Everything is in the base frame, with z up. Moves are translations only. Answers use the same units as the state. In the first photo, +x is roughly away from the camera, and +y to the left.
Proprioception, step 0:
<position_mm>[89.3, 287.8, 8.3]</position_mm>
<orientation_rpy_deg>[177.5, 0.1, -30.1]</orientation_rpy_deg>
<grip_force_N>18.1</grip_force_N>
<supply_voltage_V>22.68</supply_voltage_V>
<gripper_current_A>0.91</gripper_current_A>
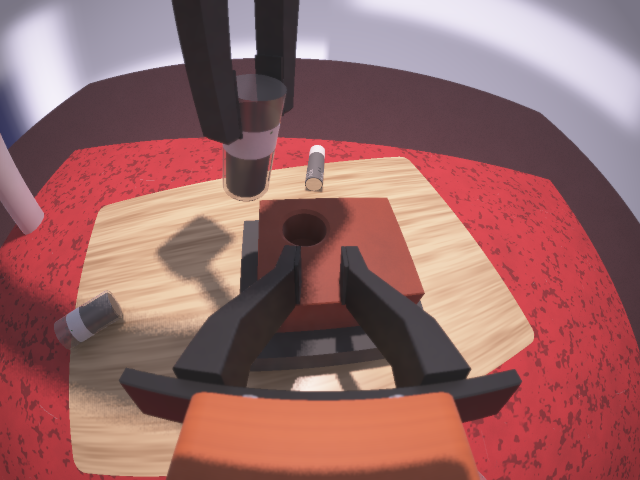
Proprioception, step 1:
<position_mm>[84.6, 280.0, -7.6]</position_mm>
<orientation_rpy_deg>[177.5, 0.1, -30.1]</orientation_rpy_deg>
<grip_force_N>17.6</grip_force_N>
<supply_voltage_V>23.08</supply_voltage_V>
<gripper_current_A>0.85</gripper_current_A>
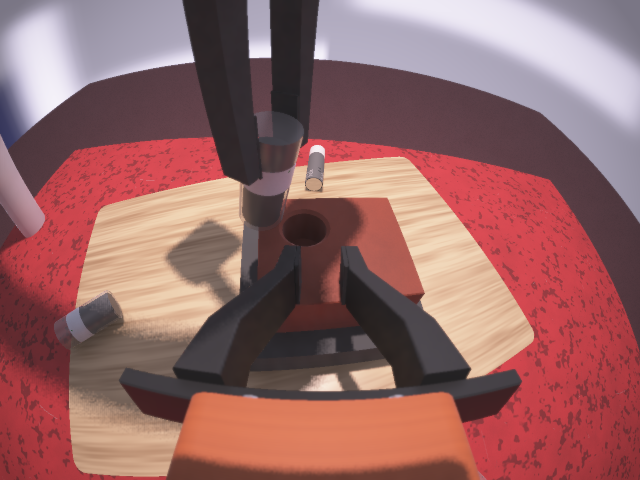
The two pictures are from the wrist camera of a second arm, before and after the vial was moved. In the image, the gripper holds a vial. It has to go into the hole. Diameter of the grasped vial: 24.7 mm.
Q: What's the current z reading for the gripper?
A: -7.6
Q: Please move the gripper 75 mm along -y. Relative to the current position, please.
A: [0.0, -75.0, 0.0]
